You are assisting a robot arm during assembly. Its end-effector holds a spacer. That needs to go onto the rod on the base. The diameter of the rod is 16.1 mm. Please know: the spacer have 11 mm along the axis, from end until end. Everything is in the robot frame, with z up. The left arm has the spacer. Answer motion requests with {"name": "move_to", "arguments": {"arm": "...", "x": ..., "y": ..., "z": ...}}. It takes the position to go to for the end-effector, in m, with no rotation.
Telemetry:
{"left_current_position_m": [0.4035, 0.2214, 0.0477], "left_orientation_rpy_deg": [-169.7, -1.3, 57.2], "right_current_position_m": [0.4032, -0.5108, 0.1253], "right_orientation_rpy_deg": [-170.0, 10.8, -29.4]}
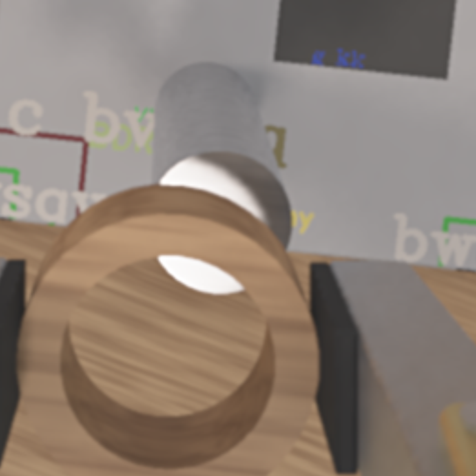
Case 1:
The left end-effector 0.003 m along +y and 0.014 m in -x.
{"name": "move_to", "arguments": {"arm": "left", "x": 0.3895, "y": 0.2244, "z": 0.0477}}
